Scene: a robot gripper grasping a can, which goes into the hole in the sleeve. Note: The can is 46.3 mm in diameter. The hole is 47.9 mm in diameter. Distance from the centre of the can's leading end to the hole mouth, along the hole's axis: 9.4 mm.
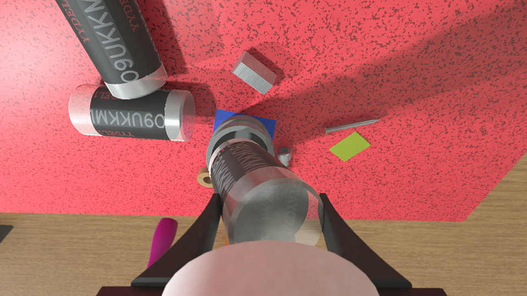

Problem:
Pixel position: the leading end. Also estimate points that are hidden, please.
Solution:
(238, 166)
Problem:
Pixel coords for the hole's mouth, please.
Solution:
(240, 159)
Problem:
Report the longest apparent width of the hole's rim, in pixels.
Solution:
59
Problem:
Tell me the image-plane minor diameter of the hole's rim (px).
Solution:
56
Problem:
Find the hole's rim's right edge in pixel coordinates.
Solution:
(269, 161)
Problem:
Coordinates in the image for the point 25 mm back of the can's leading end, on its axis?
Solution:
(245, 176)
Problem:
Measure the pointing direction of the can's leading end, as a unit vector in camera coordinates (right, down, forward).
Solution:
[-0.29, -0.23, 0.93]
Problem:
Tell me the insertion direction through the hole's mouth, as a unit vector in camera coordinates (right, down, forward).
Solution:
[-0.07, -0.23, 0.97]
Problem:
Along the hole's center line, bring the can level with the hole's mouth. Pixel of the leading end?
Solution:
(238, 162)
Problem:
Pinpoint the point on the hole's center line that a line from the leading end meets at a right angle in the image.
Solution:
(240, 162)
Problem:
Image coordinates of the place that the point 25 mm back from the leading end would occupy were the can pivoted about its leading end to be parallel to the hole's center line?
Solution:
(237, 177)
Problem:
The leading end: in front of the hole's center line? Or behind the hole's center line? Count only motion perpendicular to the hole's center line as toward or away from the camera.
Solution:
Behind
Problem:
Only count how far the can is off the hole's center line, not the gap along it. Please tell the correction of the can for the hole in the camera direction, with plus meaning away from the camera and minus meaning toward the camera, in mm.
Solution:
-3.2 mm
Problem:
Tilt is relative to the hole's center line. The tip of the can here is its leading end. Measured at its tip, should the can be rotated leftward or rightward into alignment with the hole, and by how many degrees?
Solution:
Rightward, 13°
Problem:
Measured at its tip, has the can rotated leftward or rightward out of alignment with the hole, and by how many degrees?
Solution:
Leftward, 13°
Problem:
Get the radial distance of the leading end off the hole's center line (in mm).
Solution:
3.4
